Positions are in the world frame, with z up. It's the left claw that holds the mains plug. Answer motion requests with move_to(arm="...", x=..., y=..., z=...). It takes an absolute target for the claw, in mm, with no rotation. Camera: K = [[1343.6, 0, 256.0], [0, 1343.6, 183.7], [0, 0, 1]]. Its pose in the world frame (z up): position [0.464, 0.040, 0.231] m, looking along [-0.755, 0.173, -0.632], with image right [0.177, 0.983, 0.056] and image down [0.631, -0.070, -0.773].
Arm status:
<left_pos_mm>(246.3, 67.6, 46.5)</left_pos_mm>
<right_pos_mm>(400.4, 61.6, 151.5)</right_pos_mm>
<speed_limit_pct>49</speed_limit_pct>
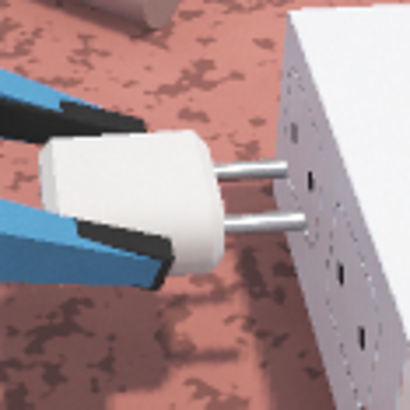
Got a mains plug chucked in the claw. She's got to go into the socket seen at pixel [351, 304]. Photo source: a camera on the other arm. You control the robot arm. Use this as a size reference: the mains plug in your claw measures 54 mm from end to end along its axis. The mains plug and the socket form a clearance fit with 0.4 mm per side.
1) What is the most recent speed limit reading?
49%

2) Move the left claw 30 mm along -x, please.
move_to(arm="left", x=216.3, y=67.6, z=46.5)
